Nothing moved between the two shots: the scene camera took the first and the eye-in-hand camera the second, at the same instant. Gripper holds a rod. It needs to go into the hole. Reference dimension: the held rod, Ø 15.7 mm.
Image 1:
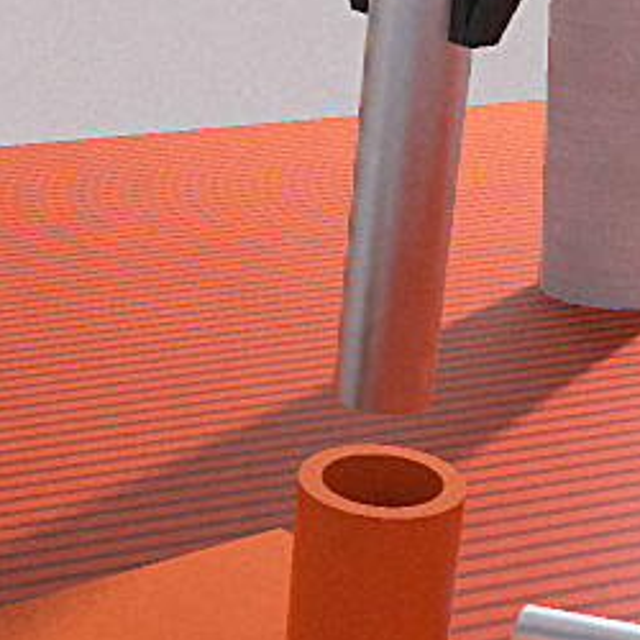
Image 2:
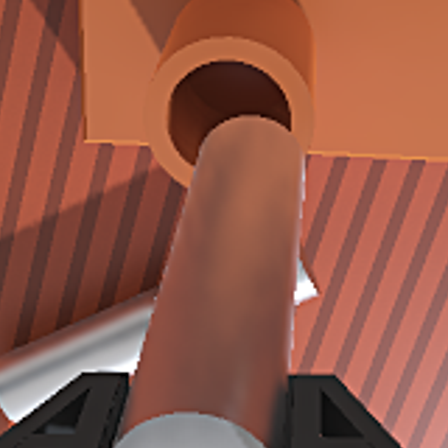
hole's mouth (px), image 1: [382, 480]
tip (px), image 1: [382, 394]
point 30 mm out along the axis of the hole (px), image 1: [400, 300]
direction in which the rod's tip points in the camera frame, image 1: [-0.07, 0.89, 0.46]
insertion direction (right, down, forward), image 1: [-0.06, 0.89, 0.45]
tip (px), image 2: [251, 166]
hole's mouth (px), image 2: [228, 120]
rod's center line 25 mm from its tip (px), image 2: [237, 244]
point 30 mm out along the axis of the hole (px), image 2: [211, 202]
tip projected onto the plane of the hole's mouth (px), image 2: [256, 134]
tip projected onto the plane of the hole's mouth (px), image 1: [375, 466]
